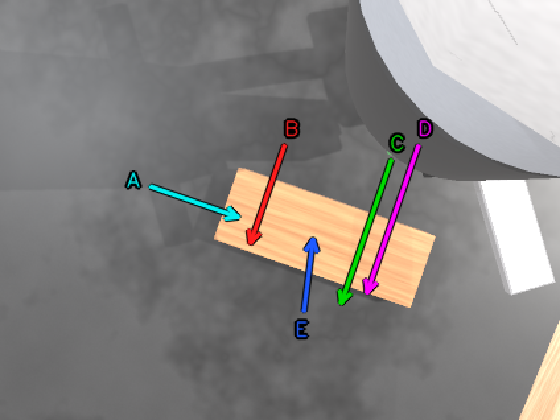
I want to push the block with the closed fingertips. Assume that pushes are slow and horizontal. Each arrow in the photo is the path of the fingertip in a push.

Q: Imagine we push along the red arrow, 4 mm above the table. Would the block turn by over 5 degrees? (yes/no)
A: yes
